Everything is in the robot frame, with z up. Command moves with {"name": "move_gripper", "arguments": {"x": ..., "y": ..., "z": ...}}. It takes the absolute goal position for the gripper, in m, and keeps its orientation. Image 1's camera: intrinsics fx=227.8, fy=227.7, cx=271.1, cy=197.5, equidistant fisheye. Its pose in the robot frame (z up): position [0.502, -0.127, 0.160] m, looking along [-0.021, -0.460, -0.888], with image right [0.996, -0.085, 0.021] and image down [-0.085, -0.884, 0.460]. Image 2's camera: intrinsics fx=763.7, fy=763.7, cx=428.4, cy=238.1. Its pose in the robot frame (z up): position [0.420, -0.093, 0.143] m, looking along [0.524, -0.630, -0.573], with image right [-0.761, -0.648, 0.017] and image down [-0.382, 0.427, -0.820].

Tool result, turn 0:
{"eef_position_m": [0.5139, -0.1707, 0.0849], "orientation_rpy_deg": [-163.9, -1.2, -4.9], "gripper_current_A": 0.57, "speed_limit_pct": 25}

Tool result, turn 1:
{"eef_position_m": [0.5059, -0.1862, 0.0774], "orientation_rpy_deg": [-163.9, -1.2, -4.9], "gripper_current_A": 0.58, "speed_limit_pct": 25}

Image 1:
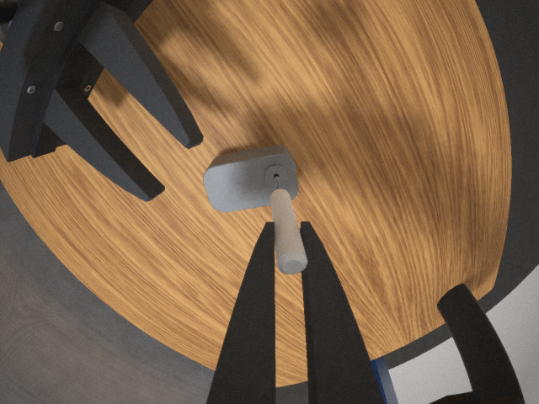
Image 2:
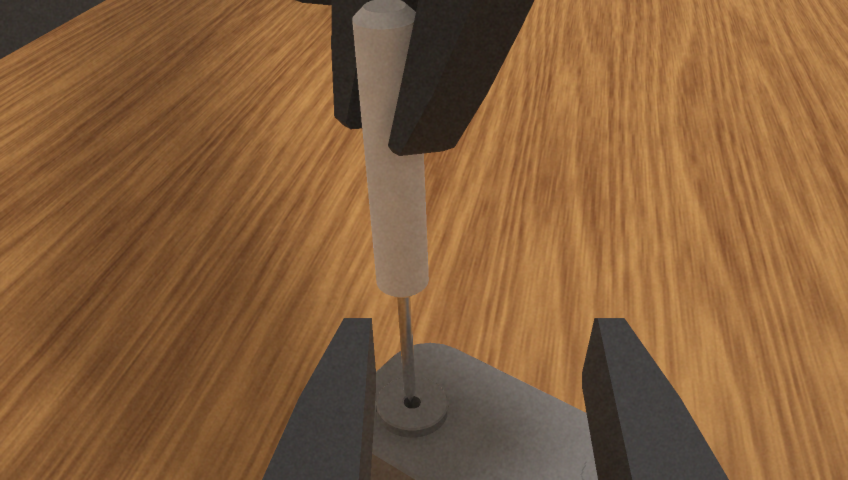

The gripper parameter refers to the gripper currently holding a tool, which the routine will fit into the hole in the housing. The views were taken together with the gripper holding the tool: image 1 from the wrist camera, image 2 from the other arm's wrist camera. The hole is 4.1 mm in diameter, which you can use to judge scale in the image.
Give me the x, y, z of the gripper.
[0.5059, -0.1862, 0.0774]

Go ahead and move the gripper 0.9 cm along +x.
{"name": "move_gripper", "arguments": {"x": 0.5149, "y": -0.1862, "z": 0.0774}}

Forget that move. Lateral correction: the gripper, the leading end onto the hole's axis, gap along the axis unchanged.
{"name": "move_gripper", "arguments": {"x": 0.5059, "y": -0.1867, "z": 0.0774}}
